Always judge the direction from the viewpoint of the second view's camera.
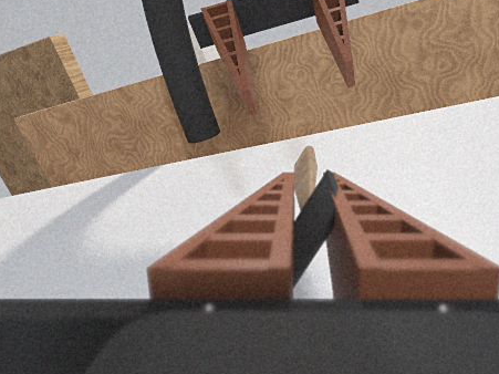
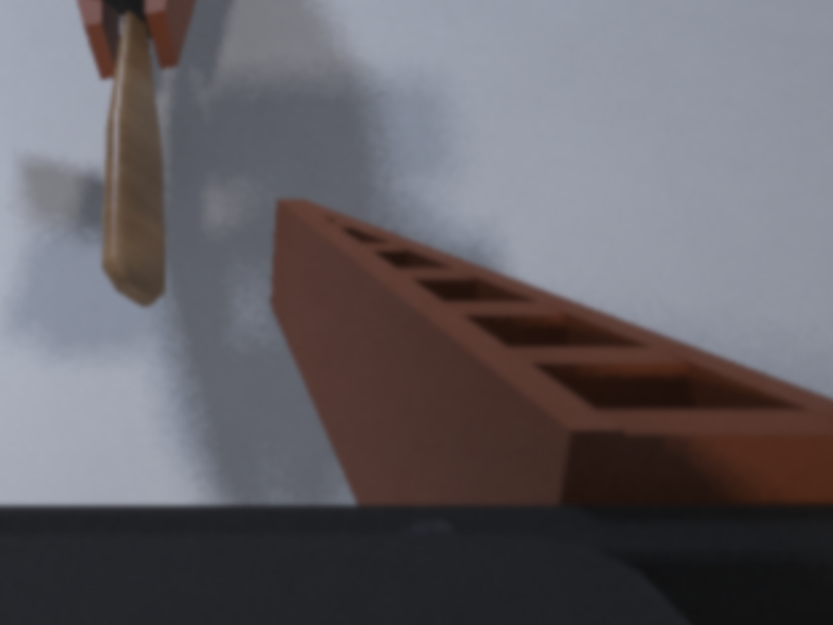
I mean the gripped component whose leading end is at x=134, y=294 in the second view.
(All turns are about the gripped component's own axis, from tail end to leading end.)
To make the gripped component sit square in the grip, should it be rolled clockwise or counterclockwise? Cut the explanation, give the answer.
clockwise
